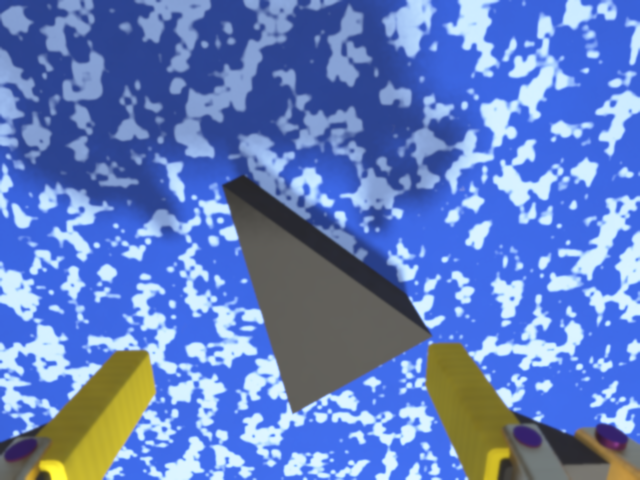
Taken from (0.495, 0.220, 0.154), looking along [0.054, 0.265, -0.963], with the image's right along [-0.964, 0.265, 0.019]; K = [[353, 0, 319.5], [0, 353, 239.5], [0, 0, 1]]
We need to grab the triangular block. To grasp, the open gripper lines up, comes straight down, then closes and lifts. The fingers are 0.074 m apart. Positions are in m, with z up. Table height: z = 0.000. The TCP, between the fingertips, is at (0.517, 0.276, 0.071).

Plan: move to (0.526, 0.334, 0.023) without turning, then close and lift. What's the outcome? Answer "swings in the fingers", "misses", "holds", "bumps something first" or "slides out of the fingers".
misses

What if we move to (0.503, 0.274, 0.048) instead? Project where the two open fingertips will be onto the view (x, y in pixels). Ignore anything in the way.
(224, 314) and (447, 309)

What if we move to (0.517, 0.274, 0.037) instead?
(192, 308) and (396, 304)
